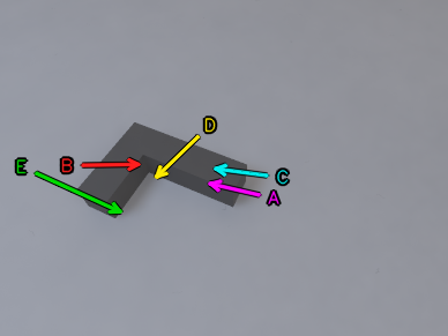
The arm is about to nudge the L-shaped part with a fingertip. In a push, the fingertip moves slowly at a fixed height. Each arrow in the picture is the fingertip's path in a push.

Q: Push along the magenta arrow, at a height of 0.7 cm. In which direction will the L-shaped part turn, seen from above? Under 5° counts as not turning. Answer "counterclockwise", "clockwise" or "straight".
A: straight

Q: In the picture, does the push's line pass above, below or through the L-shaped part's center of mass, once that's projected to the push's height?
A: Through it

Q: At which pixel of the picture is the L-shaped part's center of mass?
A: [162, 168]

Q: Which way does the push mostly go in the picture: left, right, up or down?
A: left

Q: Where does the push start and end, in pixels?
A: From [258, 194] to [210, 183]
